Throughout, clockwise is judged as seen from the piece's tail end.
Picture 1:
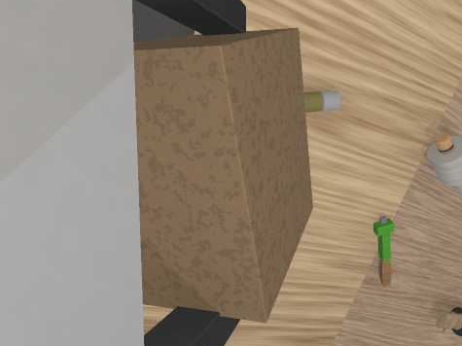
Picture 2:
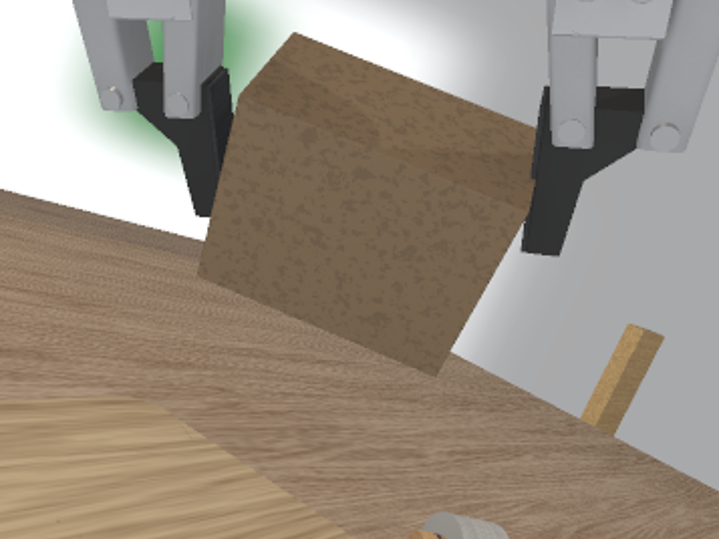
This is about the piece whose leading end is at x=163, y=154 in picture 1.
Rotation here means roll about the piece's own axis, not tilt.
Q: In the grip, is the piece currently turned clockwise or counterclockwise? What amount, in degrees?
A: counterclockwise, 19 degrees
